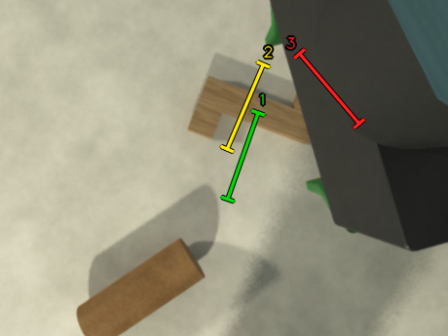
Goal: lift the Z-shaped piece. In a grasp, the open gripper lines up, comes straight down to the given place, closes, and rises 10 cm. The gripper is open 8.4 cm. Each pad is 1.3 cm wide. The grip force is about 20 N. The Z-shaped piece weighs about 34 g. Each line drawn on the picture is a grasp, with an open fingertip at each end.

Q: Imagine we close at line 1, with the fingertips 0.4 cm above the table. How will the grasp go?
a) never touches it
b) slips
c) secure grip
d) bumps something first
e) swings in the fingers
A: d
